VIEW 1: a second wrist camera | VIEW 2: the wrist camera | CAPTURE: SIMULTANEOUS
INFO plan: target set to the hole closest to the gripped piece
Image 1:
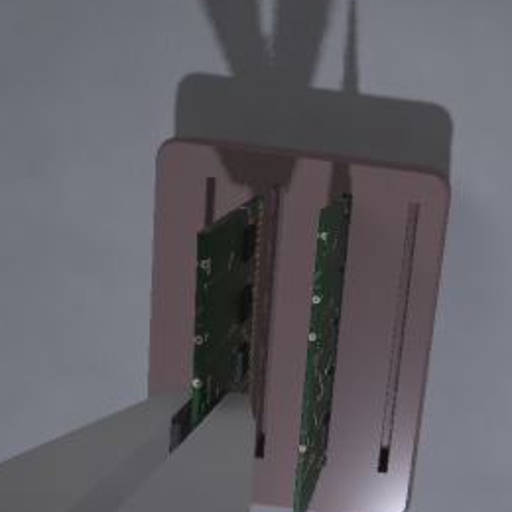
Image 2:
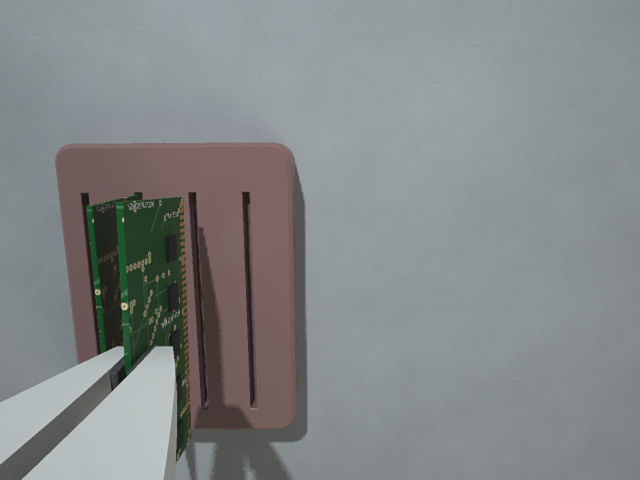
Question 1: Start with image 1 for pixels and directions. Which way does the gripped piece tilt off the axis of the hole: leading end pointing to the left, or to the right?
left
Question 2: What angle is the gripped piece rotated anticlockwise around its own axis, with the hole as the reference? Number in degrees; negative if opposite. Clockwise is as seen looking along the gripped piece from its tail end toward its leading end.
0
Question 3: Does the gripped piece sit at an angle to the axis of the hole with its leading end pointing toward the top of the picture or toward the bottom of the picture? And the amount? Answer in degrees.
up, 4 deg
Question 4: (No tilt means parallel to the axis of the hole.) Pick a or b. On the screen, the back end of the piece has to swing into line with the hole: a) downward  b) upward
b
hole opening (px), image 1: x=268, y=328
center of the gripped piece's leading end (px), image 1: x=251, y=349
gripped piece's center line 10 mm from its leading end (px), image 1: x=239, y=367
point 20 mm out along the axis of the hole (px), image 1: x=246, y=353
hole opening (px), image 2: x=198, y=305
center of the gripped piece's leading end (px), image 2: x=185, y=321
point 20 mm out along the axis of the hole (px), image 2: x=181, y=327
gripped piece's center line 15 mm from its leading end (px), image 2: x=167, y=336
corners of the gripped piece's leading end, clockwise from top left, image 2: x=178, y=202, x=183, y=202, x=191, y=432, x=186, y=432
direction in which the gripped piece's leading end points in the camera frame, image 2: [0.05, -0.12, 0.99]
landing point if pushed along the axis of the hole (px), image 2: x=198, y=304
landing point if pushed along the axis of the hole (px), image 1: x=268, y=329
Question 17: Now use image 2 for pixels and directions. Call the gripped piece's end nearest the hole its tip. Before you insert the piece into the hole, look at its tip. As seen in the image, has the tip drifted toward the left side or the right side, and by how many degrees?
The right side, 3 degrees
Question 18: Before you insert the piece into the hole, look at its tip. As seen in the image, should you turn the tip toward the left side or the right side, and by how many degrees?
The left side, 3 degrees
